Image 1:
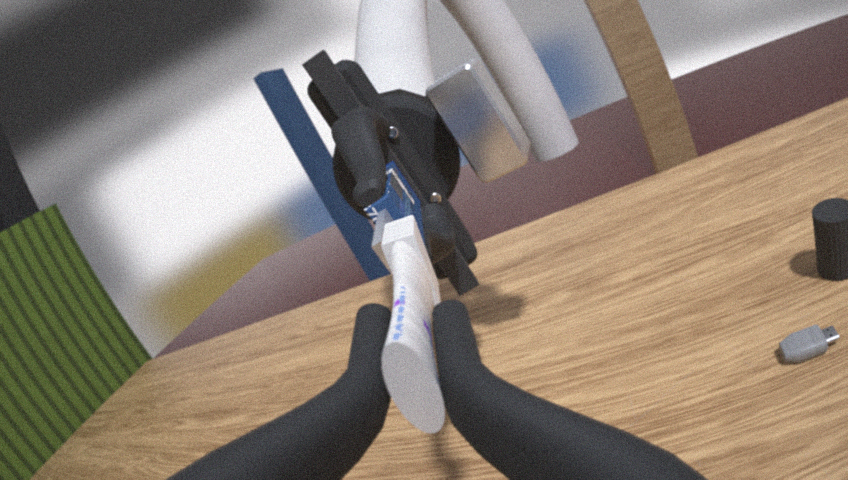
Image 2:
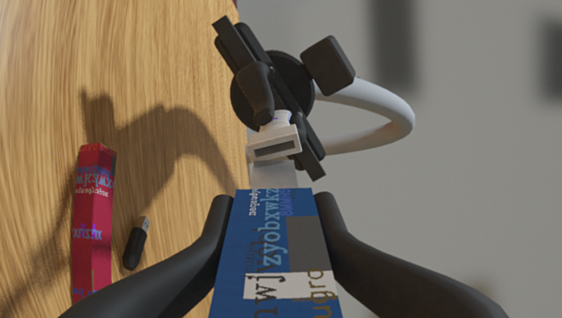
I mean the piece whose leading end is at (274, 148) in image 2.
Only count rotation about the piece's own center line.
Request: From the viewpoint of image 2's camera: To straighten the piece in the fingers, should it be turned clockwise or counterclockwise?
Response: counterclockwise
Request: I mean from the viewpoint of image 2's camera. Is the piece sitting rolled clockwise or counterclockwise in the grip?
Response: clockwise
